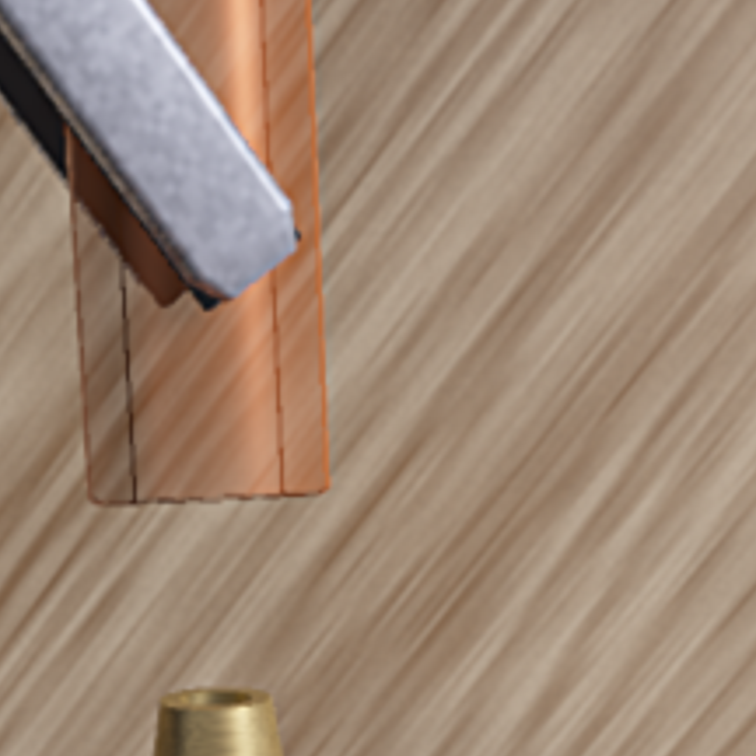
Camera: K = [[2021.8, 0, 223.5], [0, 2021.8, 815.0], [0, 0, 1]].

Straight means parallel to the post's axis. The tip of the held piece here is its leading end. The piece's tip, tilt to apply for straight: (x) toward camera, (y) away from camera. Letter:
y
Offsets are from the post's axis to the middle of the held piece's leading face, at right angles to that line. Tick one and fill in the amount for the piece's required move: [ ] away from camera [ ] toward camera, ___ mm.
Toward camera, 2.9 mm
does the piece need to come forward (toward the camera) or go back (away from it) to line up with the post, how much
forward, 2.9 mm
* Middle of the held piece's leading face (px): [209, 499]
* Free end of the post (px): [215, 698]
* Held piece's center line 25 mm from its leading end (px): [186, 46]
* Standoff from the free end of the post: 11.2 mm
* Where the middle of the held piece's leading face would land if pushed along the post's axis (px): [215, 688]
